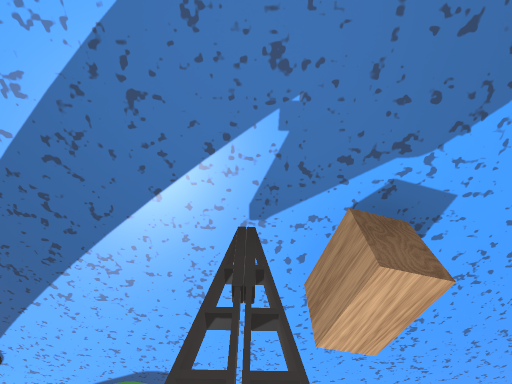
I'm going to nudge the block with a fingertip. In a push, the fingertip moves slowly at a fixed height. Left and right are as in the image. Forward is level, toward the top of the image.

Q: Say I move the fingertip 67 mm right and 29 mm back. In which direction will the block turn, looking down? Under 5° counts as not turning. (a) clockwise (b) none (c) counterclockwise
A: b

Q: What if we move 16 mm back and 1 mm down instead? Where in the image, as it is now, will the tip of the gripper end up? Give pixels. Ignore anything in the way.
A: [246, 251]

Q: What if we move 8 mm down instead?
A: [247, 226]

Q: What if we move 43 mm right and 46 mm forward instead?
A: [329, 167]
